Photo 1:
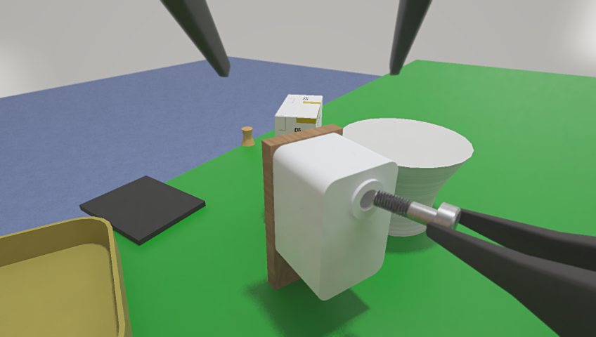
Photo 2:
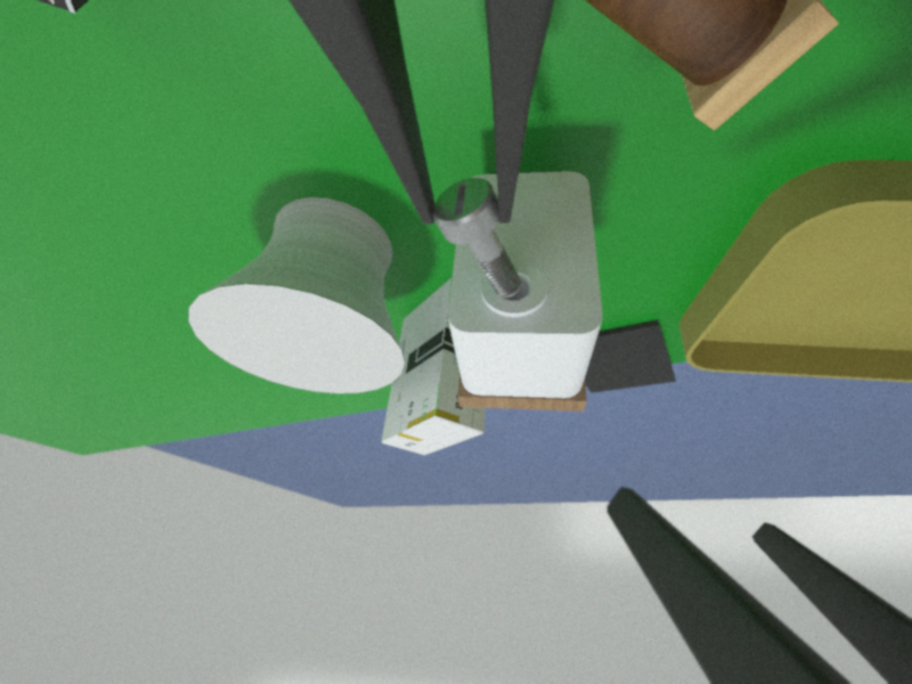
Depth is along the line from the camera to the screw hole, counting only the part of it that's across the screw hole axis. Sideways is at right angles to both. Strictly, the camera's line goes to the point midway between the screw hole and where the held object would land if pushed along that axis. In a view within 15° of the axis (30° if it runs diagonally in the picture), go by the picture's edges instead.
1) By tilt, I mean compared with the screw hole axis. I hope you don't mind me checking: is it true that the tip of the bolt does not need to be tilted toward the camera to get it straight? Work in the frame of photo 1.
Yes

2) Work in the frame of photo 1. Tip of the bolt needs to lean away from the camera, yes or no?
Yes

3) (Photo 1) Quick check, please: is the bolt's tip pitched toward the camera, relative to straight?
Yes

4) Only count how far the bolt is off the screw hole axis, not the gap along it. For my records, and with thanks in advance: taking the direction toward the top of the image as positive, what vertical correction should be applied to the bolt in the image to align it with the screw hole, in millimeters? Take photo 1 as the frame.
-3.0 mm

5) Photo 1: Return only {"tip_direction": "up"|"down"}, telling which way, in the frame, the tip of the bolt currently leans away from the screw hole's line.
{"tip_direction": "down"}

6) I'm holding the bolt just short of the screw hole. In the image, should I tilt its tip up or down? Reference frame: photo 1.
Up
